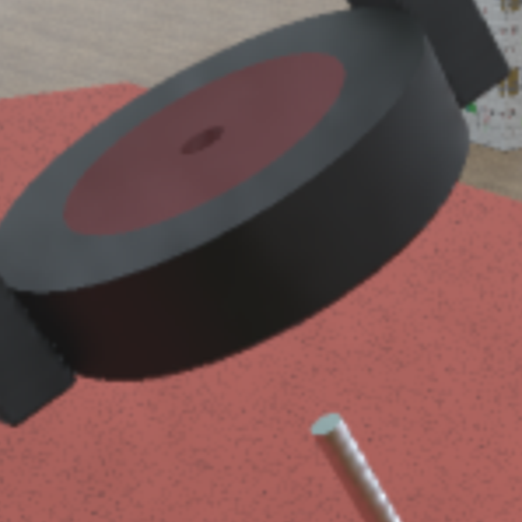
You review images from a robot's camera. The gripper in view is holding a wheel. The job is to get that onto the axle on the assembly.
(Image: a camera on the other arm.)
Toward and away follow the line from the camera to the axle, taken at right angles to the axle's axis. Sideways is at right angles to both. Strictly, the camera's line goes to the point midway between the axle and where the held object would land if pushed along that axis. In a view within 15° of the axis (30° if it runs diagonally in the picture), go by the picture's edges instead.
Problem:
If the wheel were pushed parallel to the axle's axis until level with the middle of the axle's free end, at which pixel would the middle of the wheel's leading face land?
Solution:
(352, 402)
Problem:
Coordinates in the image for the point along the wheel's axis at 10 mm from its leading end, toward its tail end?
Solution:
(209, 151)
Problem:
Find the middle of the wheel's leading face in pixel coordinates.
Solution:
(259, 235)
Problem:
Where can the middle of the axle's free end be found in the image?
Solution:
(325, 424)
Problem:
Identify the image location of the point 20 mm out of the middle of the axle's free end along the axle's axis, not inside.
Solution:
(239, 276)
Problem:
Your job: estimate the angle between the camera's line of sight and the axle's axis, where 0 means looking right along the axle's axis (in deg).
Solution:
62°
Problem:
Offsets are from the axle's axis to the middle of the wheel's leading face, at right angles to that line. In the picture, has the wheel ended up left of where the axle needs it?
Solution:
No
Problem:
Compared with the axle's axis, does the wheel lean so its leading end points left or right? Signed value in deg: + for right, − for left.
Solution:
2
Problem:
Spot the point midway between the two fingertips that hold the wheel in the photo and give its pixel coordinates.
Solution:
(259, 242)
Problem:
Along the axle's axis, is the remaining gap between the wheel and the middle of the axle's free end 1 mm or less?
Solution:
No
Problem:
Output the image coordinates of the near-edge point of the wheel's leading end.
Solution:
(311, 322)
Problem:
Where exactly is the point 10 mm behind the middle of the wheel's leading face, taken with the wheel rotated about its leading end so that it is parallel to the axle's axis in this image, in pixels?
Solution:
(211, 150)
